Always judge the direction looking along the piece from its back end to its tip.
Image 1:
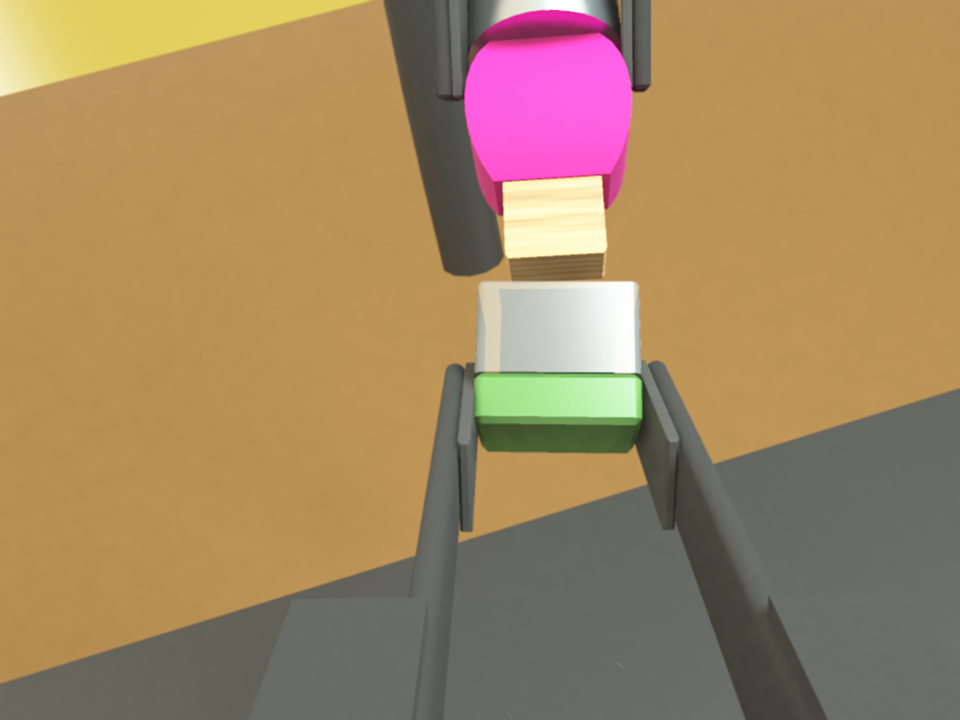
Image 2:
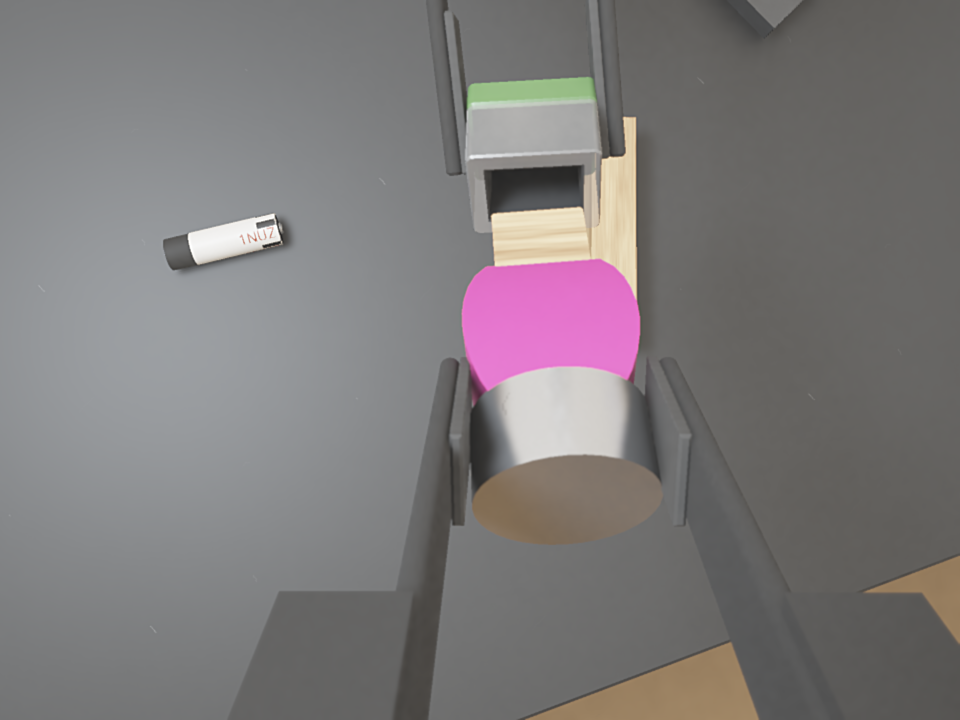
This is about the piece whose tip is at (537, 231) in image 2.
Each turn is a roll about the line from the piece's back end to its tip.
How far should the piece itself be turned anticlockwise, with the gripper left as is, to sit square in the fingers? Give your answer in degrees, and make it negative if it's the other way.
-2
